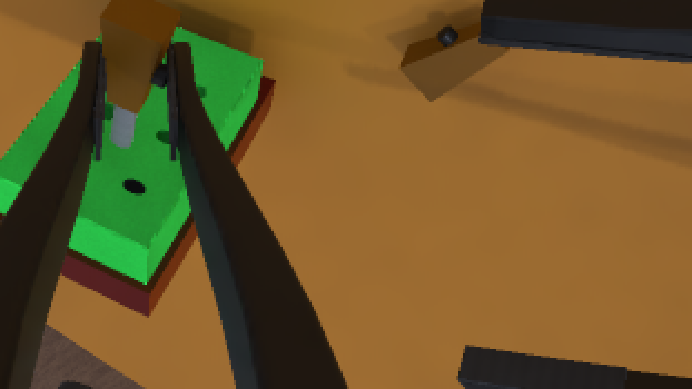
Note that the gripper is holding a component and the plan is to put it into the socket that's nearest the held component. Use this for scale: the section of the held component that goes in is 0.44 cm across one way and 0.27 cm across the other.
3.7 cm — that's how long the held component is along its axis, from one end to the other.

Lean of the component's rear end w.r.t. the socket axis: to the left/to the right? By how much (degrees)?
5° right
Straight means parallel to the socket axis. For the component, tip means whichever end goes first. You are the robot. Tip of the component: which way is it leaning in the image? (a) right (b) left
b
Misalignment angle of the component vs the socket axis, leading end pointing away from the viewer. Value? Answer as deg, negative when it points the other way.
3
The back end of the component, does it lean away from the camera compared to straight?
No
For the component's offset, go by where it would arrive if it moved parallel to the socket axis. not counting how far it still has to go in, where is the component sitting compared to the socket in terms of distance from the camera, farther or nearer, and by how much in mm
farther, 2.2 mm
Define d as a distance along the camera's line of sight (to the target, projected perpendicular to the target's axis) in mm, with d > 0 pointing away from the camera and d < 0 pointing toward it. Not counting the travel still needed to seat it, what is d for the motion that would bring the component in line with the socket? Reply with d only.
-2.2
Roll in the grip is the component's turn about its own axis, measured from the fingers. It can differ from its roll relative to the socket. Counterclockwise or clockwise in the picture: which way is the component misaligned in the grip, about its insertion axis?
clockwise
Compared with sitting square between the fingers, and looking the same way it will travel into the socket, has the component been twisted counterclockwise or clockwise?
clockwise
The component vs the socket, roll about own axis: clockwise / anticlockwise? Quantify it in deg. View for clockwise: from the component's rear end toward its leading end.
Hard to tell from this view: somewhere between 4° clockwise and 26° anticlockwise. A closer look or another angle would help.
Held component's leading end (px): (120, 141)
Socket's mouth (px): (134, 186)
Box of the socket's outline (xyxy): [122, 179, 145, 194]
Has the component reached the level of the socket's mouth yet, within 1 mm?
No
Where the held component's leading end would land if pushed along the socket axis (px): (120, 177)
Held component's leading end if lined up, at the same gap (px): (134, 150)
